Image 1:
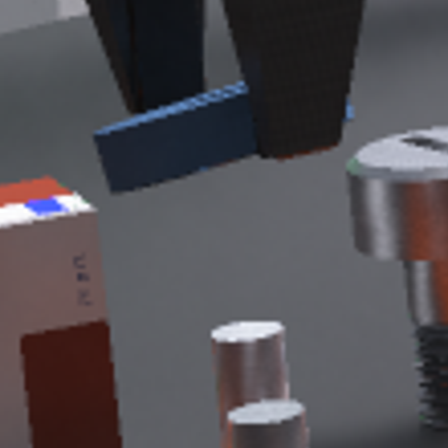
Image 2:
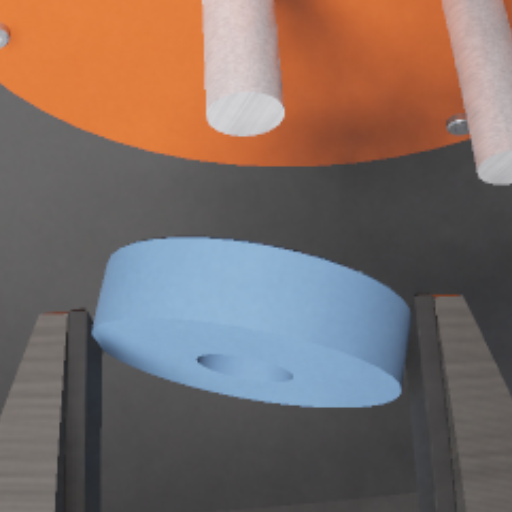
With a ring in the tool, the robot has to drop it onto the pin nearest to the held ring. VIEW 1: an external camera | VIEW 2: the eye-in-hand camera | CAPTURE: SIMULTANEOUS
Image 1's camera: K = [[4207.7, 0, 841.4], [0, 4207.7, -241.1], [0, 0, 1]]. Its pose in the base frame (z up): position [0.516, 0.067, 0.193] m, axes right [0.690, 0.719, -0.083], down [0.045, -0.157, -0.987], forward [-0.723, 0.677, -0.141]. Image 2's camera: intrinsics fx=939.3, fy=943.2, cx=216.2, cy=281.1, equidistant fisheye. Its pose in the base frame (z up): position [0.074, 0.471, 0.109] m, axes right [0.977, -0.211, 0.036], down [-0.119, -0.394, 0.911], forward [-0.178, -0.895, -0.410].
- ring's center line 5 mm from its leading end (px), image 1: (222, 119)

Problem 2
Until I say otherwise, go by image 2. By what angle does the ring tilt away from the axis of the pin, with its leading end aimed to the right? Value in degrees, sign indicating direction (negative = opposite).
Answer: 13.3

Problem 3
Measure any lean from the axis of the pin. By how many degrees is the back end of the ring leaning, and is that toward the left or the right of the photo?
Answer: 13.3°, toward the left.
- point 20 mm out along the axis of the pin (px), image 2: (254, 264)
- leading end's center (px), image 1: (233, 155)

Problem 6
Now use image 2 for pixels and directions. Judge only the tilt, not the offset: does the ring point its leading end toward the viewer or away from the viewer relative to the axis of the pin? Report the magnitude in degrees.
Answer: toward, 5.8 degrees
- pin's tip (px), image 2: (245, 114)
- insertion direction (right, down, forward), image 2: [-0.04, -0.91, 0.41]
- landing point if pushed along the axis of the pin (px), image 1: (251, 330)
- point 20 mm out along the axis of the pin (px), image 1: (231, 185)
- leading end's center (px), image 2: (258, 295)
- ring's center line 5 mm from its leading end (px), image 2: (250, 339)
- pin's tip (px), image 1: (246, 330)
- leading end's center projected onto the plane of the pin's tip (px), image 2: (247, 111)

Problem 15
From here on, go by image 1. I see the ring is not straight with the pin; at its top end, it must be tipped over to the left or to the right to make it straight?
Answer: It must be tipped to the right.

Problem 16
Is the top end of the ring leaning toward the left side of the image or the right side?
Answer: Left side

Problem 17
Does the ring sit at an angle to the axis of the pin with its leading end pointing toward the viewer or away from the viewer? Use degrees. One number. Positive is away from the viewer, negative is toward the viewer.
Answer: -9.7

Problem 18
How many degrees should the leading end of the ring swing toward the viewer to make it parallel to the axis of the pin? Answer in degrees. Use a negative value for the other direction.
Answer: -9.7
